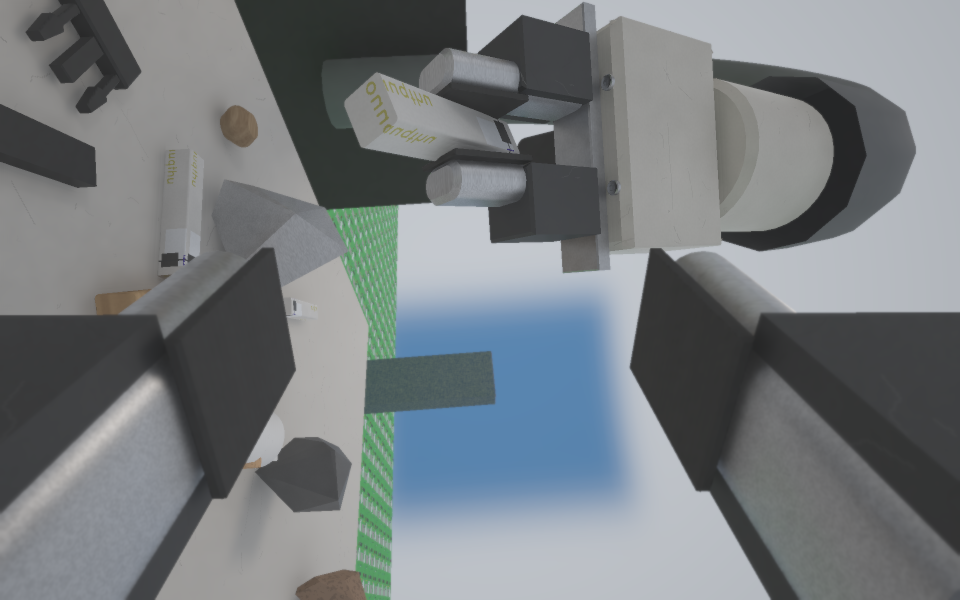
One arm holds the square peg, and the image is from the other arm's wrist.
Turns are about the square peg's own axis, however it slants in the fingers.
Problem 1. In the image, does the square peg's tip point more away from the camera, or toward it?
toward
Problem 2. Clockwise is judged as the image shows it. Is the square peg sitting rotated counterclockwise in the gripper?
yes
